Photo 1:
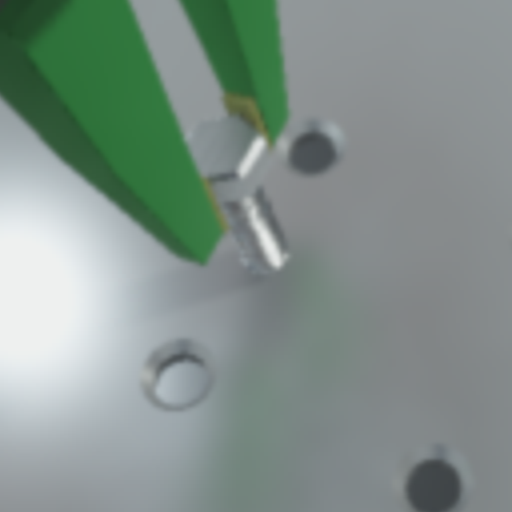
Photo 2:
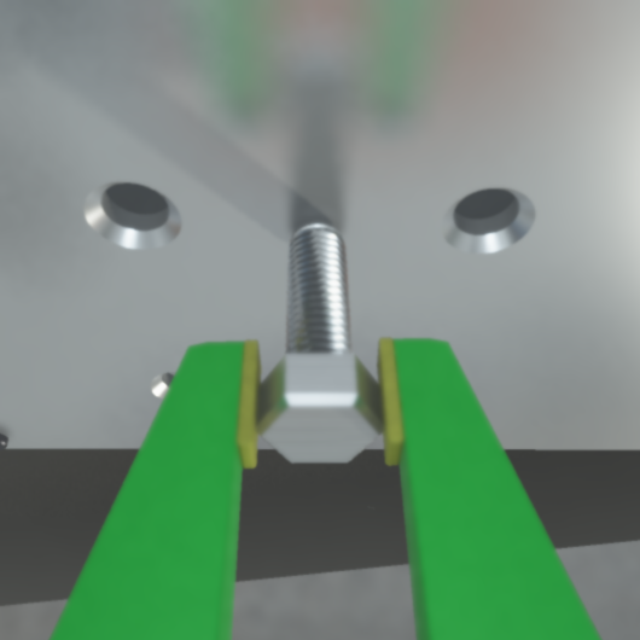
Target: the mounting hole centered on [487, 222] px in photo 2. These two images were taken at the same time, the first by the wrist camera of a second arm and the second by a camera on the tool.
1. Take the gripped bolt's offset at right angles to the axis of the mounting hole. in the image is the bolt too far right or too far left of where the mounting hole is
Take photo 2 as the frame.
too far left
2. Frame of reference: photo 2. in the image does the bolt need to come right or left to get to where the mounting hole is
right
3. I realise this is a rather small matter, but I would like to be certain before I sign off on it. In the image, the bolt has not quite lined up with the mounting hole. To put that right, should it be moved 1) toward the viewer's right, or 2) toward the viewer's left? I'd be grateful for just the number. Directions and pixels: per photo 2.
1
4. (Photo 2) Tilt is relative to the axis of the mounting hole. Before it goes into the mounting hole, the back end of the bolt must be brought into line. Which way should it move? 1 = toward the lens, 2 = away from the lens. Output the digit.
2
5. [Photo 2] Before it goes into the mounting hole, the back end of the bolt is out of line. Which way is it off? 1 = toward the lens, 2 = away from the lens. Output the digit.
1
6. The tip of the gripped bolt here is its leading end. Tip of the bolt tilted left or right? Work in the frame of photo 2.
Left
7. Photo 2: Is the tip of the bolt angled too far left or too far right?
Too far left
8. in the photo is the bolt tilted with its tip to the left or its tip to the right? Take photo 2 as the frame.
left
